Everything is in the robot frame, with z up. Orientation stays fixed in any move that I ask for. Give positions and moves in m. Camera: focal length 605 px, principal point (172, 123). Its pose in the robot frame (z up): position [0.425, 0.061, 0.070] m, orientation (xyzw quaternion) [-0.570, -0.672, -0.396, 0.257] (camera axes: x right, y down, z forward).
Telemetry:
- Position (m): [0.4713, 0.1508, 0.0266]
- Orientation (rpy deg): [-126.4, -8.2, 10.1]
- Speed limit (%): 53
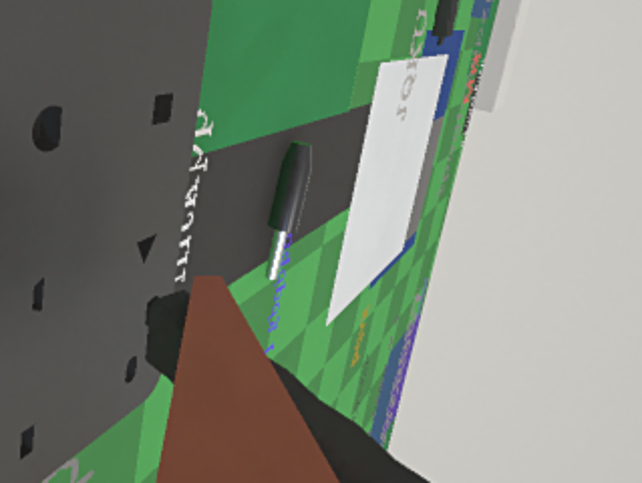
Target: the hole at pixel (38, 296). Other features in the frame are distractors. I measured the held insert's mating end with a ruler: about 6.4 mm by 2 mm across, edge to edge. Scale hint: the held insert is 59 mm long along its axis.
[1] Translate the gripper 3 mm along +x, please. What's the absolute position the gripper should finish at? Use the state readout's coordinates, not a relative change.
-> [0.4743, 0.1508, 0.0266]
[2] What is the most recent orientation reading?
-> [-126.4, -8.2, 10.1]
